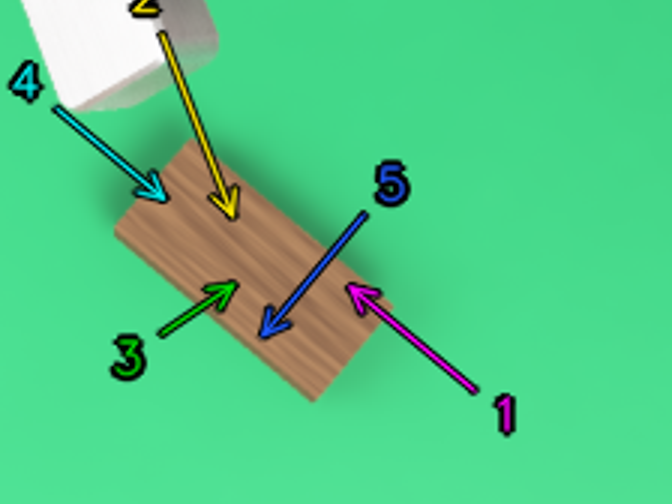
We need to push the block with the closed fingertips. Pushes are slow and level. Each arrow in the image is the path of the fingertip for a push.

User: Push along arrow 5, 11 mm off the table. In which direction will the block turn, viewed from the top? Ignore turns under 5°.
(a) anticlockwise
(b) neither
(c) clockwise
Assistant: c
